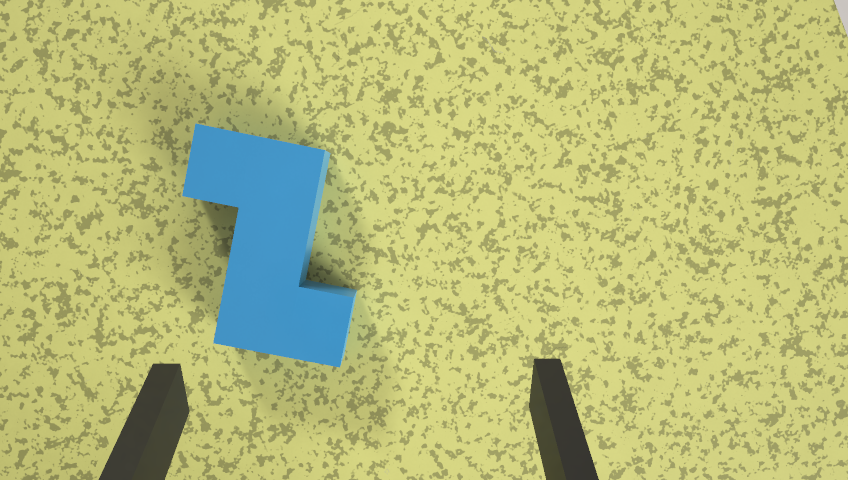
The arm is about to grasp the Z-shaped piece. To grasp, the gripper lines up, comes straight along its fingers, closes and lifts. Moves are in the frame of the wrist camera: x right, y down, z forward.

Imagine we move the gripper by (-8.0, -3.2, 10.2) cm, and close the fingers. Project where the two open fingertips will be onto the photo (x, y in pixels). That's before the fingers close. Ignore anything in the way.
(66, 249) and (288, 247)

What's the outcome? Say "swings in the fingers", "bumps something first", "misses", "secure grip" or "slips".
bumps something first

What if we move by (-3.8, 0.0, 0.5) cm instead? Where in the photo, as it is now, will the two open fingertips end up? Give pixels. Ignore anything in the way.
(40, 383) and (379, 378)
